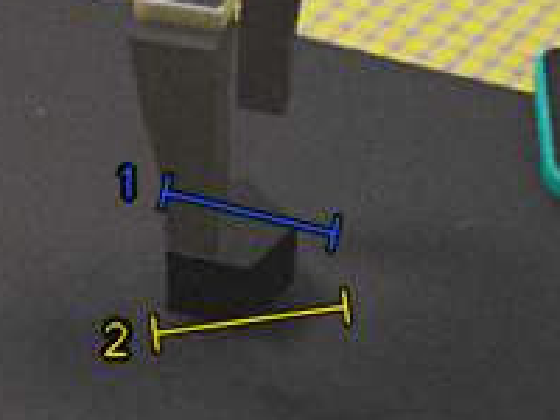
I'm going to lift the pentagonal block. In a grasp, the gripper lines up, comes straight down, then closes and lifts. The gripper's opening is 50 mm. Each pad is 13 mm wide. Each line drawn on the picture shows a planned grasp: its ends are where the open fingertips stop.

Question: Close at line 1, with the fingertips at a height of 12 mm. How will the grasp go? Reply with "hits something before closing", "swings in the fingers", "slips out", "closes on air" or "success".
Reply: slips out
